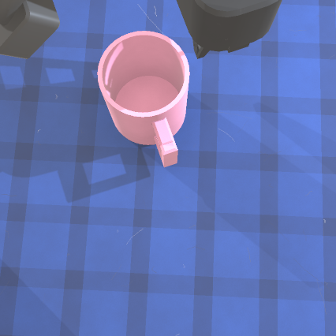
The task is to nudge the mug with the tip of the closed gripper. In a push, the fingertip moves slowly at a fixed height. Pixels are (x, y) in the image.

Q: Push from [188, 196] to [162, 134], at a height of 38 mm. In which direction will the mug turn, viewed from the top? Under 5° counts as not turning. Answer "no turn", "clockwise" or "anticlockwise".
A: no turn
